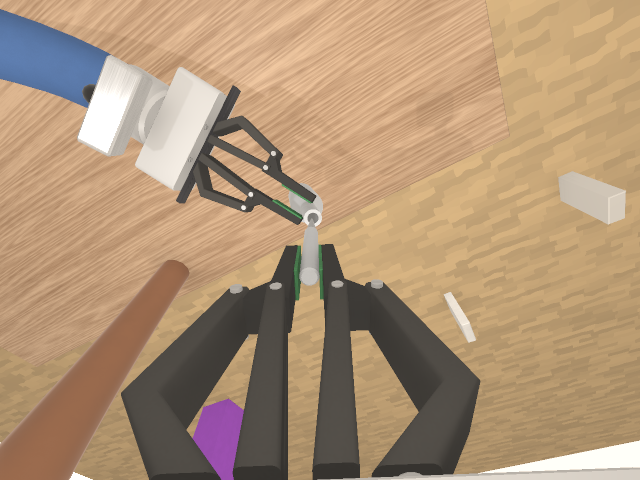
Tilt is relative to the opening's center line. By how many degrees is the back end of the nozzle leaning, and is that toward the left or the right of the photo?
7.2°, toward the left.
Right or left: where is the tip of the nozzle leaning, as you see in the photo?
right
